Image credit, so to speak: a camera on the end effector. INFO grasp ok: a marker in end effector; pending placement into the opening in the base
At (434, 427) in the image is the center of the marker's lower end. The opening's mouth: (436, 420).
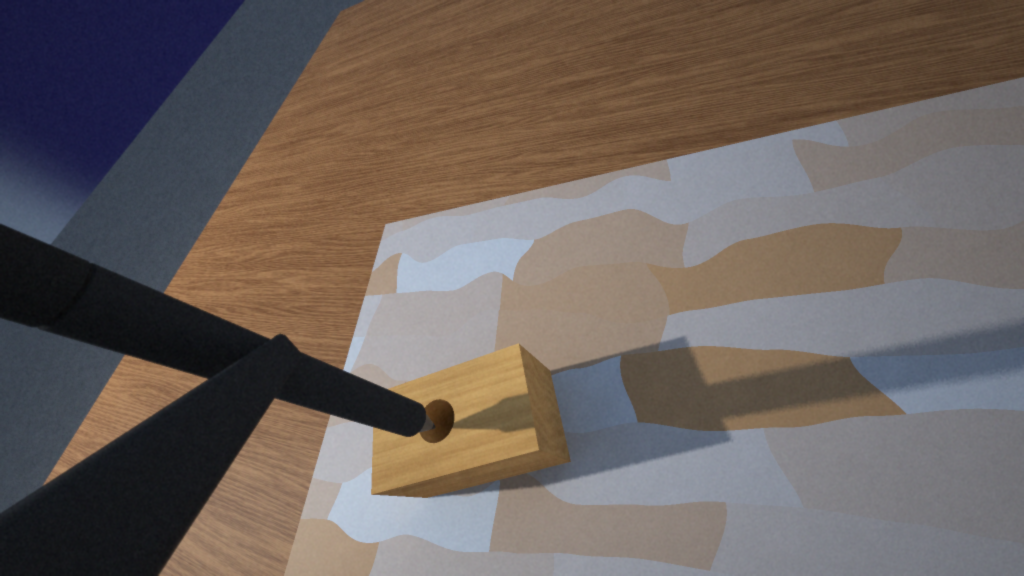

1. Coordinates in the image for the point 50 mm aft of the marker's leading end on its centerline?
(358, 400)

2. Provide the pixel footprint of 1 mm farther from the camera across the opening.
1.7

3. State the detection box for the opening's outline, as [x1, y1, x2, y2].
[418, 399, 454, 443]

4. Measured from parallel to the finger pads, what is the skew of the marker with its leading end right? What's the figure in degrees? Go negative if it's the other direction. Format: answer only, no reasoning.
-3

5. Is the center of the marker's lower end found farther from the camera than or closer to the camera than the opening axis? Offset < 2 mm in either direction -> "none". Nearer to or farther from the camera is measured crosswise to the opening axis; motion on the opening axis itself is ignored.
Closer

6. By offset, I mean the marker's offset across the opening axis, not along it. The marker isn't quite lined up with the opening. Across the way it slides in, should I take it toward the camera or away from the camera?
away

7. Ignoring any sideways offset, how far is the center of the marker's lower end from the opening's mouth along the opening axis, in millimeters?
3.4 mm

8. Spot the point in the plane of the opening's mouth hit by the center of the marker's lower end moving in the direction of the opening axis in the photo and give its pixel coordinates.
(438, 428)

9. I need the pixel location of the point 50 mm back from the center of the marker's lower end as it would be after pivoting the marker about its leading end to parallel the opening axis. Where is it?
(354, 402)

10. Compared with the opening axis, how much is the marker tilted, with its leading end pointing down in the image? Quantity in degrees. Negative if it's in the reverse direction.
1

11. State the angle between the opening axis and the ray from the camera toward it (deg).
36°

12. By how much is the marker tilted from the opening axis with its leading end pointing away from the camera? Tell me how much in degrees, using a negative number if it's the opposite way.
1
